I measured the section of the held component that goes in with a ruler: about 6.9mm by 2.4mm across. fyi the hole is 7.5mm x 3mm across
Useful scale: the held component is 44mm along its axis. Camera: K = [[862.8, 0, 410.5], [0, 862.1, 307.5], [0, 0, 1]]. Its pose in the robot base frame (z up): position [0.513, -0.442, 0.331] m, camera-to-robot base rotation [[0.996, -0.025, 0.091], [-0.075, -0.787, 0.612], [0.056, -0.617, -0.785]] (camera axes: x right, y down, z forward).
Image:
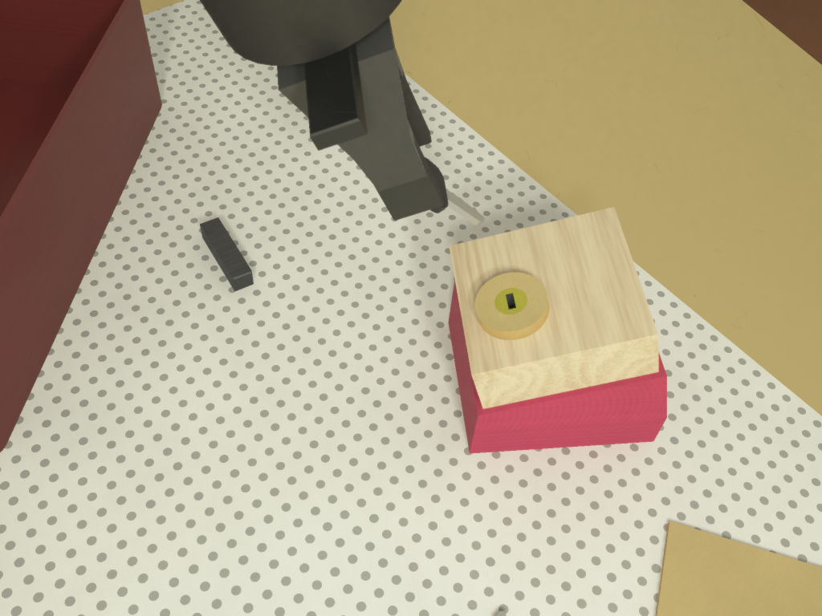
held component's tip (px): [482, 220]
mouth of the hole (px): [510, 301]
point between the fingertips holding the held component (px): [412, 175]
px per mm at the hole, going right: 2.6
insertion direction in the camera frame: [0.23, 0.58, 0.78]
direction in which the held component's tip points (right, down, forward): [0.71, 0.39, 0.59]
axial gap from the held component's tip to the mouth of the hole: 32.7 mm
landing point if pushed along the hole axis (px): [495, 273]

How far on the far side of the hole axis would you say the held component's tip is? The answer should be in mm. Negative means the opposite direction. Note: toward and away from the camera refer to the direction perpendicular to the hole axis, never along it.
15.1

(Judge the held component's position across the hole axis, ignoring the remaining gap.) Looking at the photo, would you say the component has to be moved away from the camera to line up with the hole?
No

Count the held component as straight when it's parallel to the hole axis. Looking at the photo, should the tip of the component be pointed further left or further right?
It should be pointed further left.

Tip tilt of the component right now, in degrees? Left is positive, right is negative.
-31.6°

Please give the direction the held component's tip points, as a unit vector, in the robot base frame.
[0.75, 0.00, -0.67]

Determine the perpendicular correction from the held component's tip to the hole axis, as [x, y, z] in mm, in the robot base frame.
[3.8, -15.0, 1.0]

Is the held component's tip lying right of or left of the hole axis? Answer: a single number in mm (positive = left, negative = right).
3.2

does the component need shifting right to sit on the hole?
yes

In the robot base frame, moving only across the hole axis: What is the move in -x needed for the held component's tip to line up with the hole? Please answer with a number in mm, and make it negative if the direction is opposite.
-3.8

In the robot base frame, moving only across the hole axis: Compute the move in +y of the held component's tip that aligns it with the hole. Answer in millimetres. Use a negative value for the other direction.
-15.0

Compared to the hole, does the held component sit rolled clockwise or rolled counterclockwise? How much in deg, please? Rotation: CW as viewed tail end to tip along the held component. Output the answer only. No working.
0.0°
